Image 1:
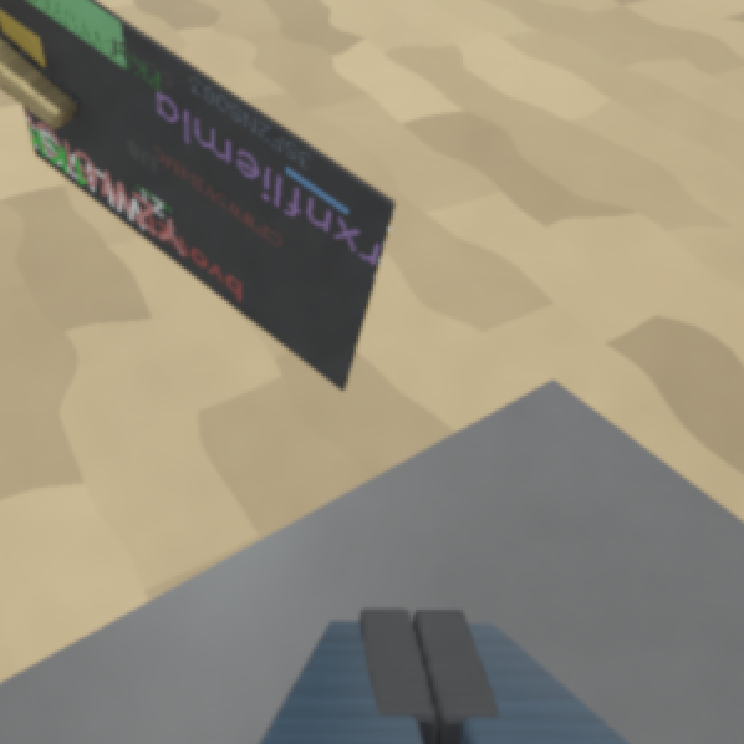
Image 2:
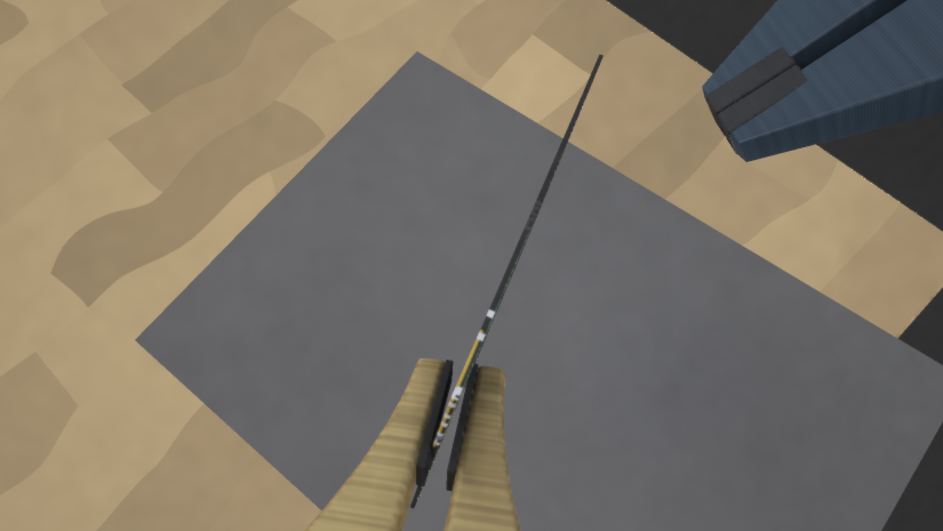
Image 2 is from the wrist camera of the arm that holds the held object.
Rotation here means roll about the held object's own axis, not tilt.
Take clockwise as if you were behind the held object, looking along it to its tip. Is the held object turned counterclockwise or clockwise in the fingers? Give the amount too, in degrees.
clockwise, 11°
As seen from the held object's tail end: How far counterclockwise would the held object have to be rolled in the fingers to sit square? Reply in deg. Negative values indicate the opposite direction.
11
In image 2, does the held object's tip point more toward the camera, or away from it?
away
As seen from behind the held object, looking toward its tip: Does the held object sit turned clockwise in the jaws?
yes
